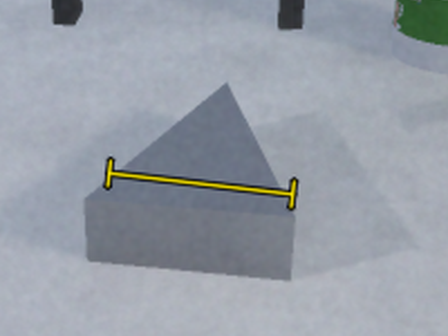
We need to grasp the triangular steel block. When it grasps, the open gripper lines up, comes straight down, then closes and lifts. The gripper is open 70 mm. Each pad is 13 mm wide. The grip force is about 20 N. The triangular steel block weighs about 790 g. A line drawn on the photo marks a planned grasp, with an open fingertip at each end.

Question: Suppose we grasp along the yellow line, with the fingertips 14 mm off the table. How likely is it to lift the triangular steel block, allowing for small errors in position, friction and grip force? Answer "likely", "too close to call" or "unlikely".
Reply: likely
